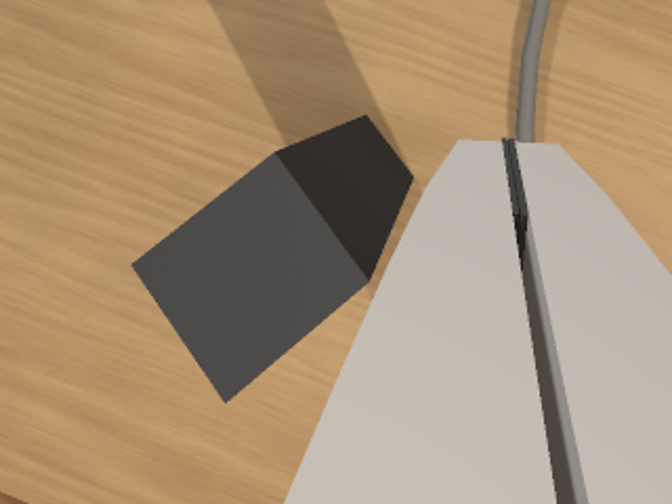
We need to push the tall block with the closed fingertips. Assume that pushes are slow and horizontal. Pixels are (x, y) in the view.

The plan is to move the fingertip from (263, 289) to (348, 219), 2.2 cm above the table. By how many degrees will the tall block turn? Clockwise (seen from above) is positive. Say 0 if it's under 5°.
-43

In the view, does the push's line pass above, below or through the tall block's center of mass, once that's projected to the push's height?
Below it

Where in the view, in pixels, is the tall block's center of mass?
(321, 205)
